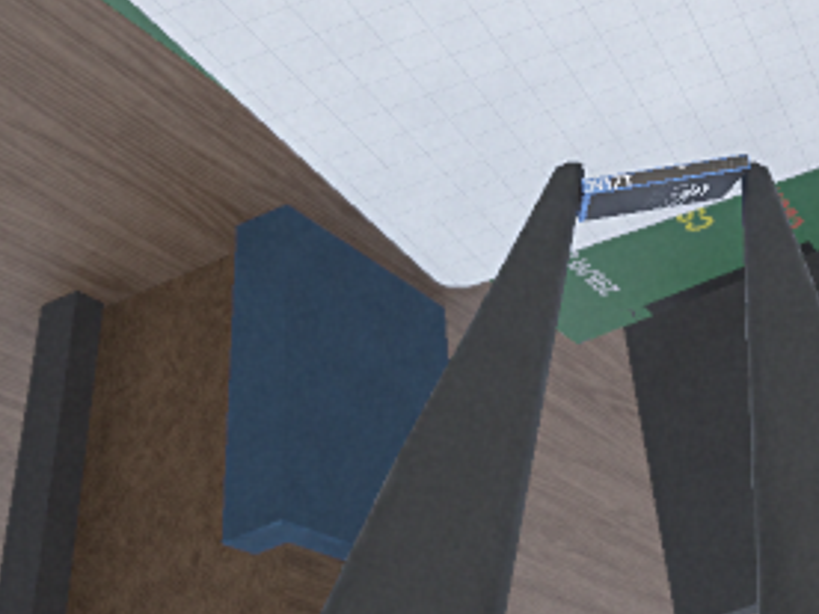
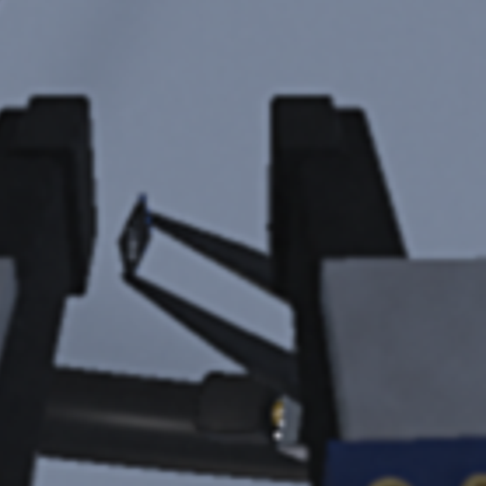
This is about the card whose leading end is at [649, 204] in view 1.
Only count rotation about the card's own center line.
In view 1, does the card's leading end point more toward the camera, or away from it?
Away
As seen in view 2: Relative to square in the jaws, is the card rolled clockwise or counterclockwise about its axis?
Clockwise
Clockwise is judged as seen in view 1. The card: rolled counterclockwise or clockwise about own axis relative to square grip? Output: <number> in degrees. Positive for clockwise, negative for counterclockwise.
-10
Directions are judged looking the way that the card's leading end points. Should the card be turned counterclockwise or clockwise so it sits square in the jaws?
Clockwise
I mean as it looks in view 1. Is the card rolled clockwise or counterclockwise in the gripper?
Counterclockwise
